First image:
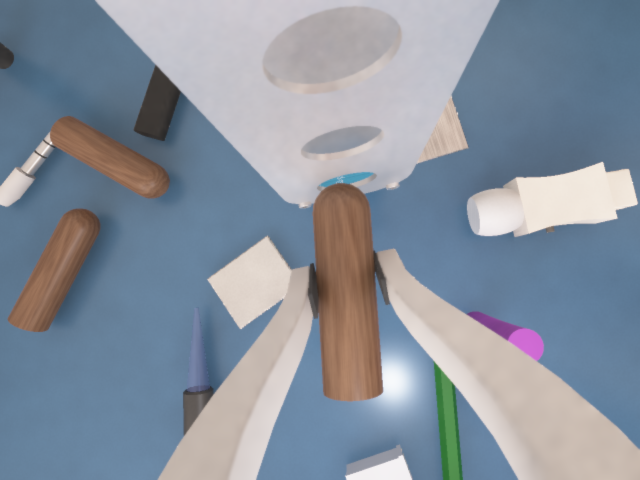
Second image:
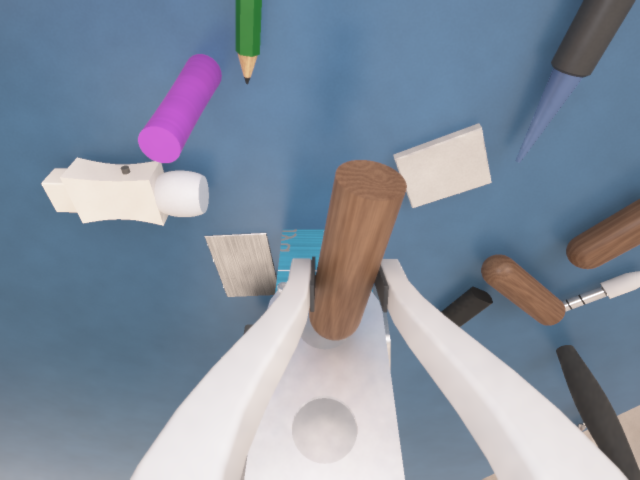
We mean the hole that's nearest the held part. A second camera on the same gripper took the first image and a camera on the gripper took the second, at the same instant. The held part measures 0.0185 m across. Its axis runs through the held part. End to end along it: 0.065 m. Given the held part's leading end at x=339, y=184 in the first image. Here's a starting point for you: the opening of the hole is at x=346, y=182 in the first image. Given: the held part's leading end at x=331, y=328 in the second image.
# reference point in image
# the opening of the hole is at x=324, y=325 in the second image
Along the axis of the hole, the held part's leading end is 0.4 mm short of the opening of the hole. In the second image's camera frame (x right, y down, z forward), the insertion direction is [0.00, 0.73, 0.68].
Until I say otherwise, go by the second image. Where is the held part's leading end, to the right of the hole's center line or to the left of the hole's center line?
right

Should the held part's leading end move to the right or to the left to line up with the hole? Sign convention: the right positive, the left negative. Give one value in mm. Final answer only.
-2.4

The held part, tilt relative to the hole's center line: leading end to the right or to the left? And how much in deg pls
left, 8°

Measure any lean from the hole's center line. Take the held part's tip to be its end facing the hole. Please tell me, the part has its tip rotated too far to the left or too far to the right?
Too far to the left.

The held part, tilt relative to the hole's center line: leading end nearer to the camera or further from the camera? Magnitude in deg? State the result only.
nearer, 1°

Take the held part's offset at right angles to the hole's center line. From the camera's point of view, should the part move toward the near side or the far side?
Toward the far side.
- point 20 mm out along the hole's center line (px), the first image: x=359, y=242
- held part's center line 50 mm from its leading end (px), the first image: x=350, y=342
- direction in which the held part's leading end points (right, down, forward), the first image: [-0.06, -0.99, 0.08]
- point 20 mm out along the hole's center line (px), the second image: x=325, y=290
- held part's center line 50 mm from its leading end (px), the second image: x=359, y=223
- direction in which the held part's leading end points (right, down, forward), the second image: [-0.14, 0.74, 0.66]
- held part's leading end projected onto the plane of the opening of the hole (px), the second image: x=331, y=329
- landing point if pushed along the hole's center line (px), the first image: x=339, y=182

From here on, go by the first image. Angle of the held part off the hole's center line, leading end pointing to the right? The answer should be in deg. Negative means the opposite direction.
+8

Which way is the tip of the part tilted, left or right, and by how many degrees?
Right, 8 degrees
